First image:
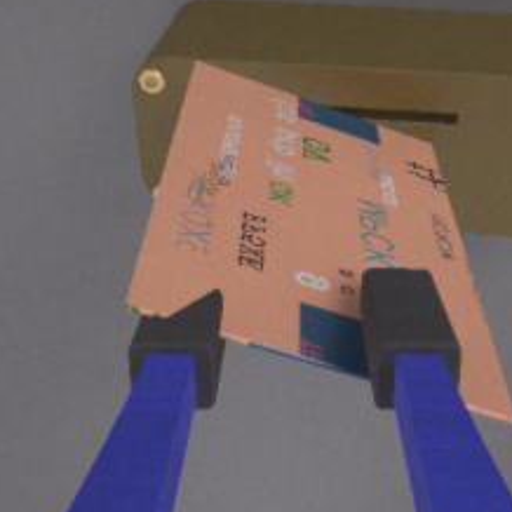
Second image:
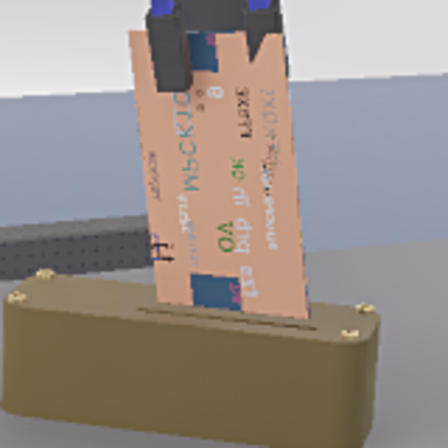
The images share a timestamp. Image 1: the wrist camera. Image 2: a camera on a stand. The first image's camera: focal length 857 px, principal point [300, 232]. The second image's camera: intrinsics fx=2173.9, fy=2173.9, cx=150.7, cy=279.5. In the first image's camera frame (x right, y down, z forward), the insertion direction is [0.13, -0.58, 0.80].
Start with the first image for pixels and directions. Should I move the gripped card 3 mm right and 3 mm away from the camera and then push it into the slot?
No. Tilt the gripped card's tail end 7° left and 6° away from the camera, pivoting on its tip. Turn it 21° counterclockwise, as seen from its tail end. Then make that move, and slide it straight in.
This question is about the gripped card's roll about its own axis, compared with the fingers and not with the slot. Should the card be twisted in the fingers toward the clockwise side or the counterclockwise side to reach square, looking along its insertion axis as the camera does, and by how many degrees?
the counterclockwise side, 21 degrees
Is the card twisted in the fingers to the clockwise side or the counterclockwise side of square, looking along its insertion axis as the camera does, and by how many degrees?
the clockwise side, 21 degrees
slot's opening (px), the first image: [329, 112]
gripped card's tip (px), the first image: [316, 104]
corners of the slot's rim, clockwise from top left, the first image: [205, 99], [457, 115], [456, 125], [206, 109]
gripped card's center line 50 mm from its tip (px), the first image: [321, 224]
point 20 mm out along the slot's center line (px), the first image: [319, 158]
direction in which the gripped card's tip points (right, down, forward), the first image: [0.00, -0.52, 0.85]
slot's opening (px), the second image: [225, 318]
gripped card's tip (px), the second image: [232, 310]
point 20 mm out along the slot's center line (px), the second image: [229, 255]
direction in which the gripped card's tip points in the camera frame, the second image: [0.11, 0.95, 0.30]
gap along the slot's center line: 4 mm
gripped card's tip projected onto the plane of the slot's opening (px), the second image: [231, 323]
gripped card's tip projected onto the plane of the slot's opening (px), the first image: [318, 96]
